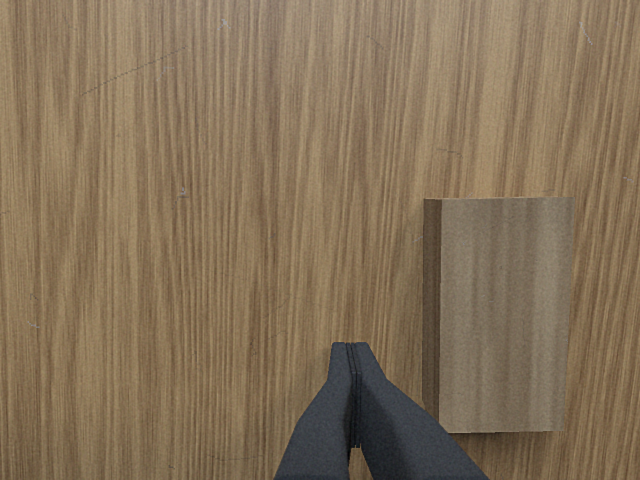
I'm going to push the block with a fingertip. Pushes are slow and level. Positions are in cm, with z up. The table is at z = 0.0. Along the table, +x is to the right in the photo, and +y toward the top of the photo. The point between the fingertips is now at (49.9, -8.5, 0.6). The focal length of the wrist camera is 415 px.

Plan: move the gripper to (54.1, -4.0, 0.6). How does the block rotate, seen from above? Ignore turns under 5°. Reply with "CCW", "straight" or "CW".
CW

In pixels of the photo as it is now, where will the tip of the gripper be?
(492, 225)

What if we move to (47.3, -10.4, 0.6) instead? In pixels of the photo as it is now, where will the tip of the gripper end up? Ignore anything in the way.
(265, 430)

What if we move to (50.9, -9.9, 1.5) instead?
(386, 432)
